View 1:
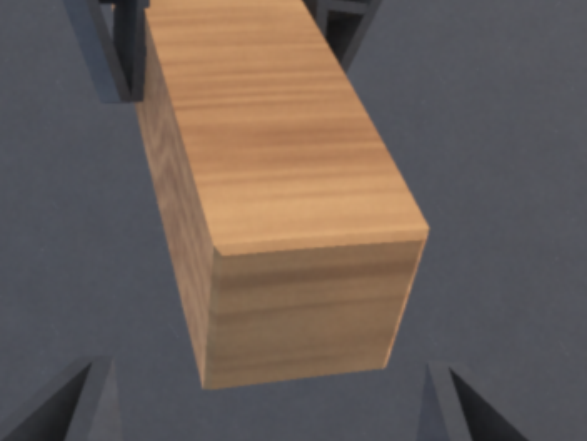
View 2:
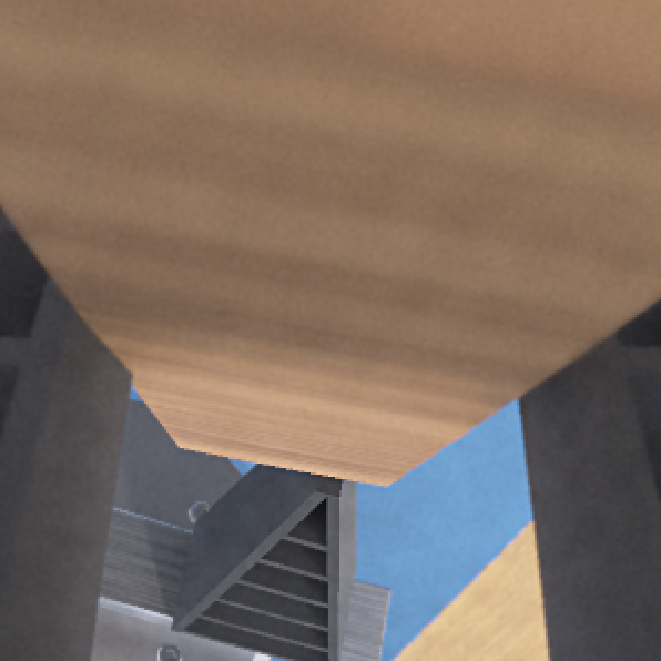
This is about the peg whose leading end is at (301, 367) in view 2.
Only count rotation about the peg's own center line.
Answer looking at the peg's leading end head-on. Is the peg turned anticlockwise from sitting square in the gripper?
yes

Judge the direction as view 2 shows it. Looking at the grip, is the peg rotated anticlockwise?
no
